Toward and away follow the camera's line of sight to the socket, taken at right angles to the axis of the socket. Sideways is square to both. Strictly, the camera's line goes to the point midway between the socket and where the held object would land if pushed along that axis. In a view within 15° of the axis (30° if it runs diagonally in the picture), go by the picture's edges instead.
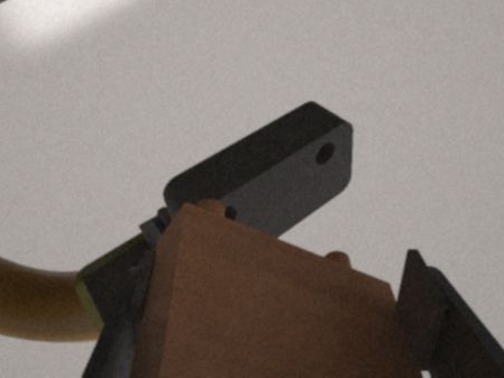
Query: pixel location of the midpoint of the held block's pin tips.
(275, 234)

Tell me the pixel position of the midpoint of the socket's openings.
(278, 184)

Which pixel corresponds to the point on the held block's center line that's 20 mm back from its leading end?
(283, 309)

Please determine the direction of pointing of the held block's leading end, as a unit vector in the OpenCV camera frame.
[-0.01, -0.53, 0.85]

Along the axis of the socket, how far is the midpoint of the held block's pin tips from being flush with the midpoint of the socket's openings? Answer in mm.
13.9 mm

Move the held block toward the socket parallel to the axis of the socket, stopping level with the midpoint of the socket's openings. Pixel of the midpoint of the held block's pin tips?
(244, 201)

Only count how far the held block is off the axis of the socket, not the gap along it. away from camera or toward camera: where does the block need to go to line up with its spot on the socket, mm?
away from camera, 6.2 mm

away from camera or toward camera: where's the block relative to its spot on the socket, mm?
toward camera, 6.2 mm

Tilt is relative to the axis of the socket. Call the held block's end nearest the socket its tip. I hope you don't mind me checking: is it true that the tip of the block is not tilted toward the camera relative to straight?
Yes

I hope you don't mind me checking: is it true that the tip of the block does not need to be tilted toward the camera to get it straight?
No

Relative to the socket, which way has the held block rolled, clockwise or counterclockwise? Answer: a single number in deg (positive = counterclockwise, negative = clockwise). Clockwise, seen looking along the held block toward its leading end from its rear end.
-39

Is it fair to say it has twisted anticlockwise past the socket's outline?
No

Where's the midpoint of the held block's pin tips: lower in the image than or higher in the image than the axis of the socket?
lower

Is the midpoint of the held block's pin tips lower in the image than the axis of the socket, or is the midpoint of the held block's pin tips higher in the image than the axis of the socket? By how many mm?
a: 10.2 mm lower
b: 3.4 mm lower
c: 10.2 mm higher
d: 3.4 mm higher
a

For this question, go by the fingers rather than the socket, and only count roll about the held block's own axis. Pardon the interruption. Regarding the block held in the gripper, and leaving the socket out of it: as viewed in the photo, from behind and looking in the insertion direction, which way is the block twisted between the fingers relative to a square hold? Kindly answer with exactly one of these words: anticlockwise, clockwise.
clockwise

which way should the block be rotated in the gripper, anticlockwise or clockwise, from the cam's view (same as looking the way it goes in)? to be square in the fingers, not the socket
anticlockwise
